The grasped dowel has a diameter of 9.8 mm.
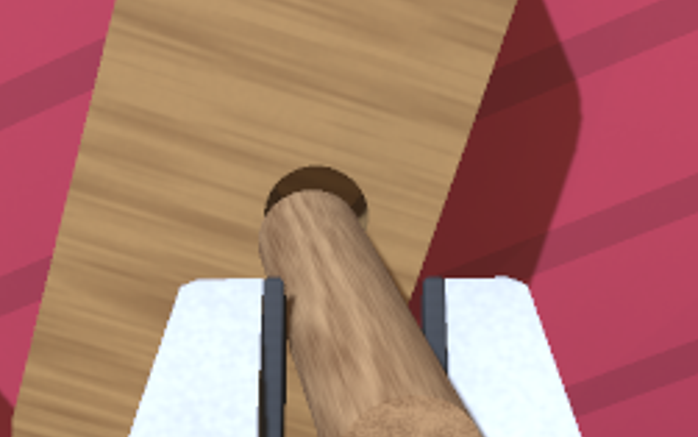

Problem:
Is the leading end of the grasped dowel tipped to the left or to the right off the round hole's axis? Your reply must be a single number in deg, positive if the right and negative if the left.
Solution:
-10
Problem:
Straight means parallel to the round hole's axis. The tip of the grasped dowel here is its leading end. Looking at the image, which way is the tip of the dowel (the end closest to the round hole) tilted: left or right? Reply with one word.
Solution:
left
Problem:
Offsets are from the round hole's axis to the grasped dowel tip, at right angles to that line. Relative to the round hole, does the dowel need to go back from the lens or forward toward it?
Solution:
Forward toward the lens, 1.0 mm.
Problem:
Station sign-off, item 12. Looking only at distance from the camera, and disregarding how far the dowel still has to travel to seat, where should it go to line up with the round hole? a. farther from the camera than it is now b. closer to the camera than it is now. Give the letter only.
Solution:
b
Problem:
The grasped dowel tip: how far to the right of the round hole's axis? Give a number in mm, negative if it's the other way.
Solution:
-0.4
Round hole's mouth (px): (316, 216)
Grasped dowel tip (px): (310, 240)
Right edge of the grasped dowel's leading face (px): (361, 242)
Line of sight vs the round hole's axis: 18 degrees
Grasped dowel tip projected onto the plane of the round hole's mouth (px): (311, 226)
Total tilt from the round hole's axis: 10 degrees
